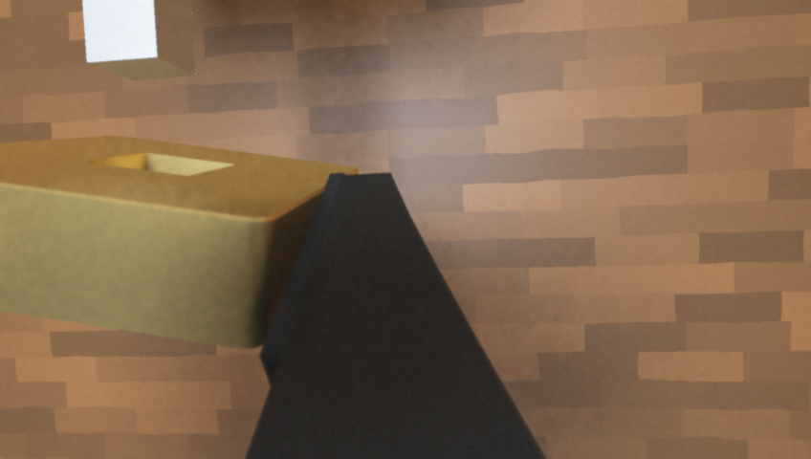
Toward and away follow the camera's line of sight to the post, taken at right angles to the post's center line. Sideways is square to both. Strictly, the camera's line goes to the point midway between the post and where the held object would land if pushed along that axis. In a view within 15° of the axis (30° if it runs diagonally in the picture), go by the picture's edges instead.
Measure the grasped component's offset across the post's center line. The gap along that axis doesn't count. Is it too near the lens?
Yes
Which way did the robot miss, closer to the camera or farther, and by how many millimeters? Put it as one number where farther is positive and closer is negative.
-7.6 mm
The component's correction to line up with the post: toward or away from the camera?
Away
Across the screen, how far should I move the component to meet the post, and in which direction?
1.7 mm to the left
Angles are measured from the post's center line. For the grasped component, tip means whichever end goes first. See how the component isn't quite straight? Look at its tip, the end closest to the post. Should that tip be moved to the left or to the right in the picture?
Left
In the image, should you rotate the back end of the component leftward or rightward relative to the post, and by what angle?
Rightward, 4°
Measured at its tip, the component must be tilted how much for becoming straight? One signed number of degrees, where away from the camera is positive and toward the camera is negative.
+14°
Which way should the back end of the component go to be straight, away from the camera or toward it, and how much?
Toward the camera, 14 degrees.
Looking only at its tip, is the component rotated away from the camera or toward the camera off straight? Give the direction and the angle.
Toward the camera, 14°
